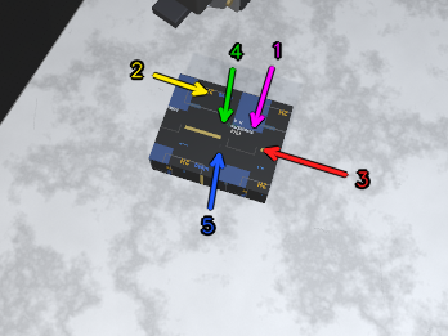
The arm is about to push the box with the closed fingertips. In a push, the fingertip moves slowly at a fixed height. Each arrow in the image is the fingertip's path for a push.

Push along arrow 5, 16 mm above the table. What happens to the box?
It slides along with almost no turn.
